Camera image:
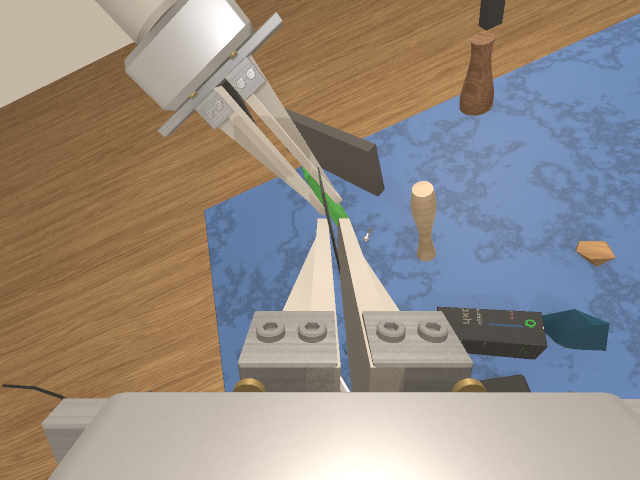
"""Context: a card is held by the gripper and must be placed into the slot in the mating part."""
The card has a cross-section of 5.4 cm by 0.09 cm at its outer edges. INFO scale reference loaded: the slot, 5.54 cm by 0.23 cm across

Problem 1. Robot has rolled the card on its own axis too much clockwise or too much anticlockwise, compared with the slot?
clockwise
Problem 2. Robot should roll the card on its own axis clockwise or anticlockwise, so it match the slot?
anticlockwise
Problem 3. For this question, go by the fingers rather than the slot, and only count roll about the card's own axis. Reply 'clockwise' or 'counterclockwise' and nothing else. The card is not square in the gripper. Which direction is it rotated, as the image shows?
counterclockwise
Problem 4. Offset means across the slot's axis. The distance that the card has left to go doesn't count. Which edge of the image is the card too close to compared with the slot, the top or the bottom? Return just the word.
top
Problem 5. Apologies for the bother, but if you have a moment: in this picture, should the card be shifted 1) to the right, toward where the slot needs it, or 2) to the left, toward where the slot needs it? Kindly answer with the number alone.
1
